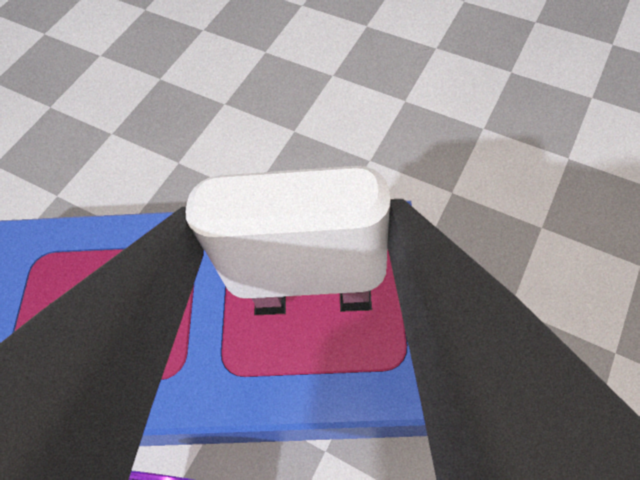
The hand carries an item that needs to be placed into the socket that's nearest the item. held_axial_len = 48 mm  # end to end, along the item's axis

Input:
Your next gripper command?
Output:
It's lined up and straight, so guide it straight in.
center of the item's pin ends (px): (312, 297)
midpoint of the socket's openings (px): (312, 302)
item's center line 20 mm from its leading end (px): (303, 263)
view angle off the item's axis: 23.0°
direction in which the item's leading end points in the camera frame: [0.08, 0.48, 0.87]
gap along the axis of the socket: 2.7 mm
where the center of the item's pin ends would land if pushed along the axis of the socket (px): (313, 301)
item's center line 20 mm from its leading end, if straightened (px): (306, 263)
